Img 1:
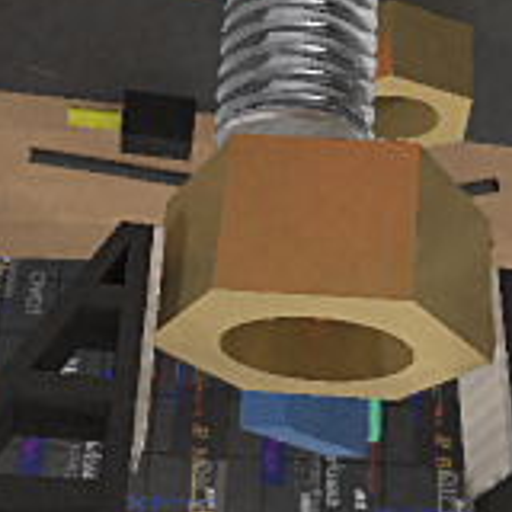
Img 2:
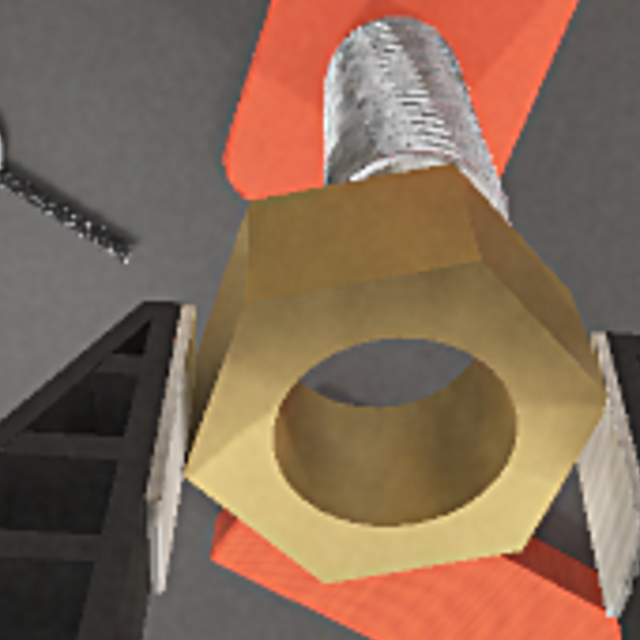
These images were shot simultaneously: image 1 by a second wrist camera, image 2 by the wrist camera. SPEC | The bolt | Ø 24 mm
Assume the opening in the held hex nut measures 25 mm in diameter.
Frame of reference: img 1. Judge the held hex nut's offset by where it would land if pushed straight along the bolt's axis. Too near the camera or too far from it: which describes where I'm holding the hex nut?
Too near the camera.
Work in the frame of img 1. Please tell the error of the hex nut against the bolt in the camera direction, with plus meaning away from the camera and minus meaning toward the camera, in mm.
-4.9 mm
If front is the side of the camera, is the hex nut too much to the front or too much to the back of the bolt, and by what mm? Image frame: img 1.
Too much to the front, 4.9 mm.
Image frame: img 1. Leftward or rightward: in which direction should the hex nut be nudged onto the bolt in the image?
Leftward
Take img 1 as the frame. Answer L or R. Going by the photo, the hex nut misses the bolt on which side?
R
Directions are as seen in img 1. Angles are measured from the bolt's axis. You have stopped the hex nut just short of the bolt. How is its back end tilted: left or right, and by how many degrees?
Left, 2°
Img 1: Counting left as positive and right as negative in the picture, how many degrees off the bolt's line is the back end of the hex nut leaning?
2°
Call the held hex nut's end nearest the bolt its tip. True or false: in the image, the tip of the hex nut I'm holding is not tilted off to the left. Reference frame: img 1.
True
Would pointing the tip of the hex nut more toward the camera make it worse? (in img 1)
No
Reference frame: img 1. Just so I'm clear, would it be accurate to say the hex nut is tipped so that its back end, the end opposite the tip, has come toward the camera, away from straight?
Yes
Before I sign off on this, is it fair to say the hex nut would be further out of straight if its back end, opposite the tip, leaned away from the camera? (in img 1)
No
